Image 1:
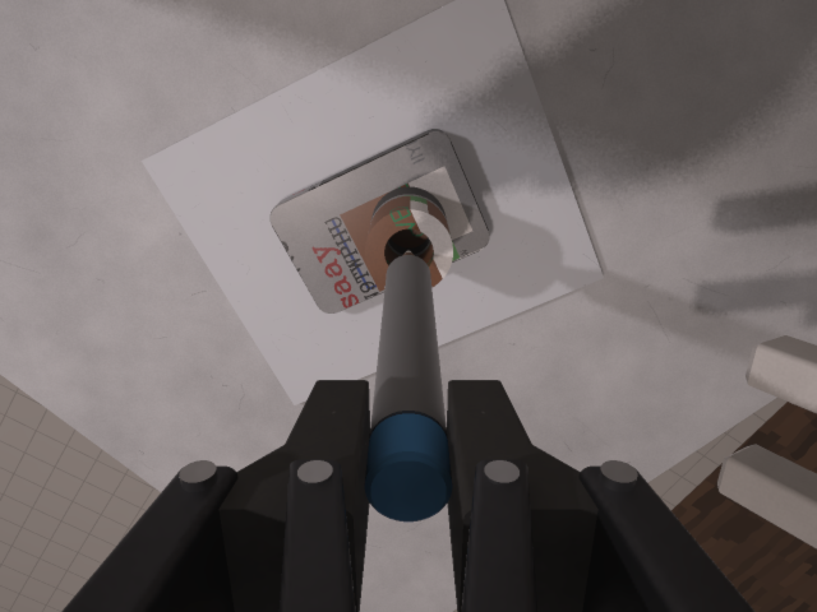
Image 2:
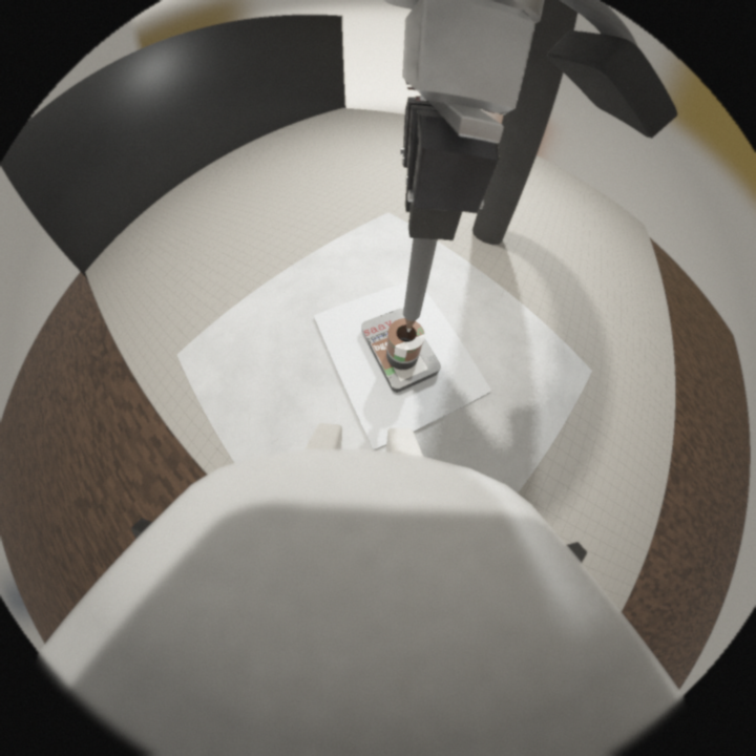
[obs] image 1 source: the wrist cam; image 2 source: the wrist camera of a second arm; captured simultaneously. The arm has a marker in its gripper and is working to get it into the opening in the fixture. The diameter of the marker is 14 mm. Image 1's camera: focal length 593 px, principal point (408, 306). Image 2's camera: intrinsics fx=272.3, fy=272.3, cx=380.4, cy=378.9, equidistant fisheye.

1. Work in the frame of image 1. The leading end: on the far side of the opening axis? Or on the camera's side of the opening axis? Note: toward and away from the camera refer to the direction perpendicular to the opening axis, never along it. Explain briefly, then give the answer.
Image 1: leading end at (408, 252), opening at (409, 253)
Image 2: leading end at (408, 330), opening at (406, 333)
Let g be the gap along the axis, d the offset away from image 1's camera, and s the offset to the right in image 1
s ≈ -0.2 mm
In image 1 it looks -0.2 mm out along the axis: 0.3 g + 0.95 d = -0.2
In image 2 it looks 2.3 mm out along the axis: 0.54 g - 0.17 d - 0.82 s = 2.3
Solving: g = 3.5 mm, d = -1.3 mm
So: Camera's side

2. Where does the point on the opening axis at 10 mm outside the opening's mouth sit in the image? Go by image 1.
(409, 261)

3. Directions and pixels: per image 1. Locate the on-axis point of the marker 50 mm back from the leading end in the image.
(408, 306)

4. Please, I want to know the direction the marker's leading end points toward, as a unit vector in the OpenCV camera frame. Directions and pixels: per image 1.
[0.00, -0.38, 0.92]

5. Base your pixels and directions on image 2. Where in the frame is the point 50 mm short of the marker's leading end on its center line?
(415, 292)

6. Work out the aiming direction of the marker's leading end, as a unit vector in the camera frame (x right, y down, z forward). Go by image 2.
[-0.01, 0.38, 0.92]

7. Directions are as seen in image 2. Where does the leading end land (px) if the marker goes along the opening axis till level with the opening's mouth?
(408, 333)

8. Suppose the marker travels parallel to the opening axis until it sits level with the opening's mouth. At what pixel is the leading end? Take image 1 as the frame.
(408, 249)
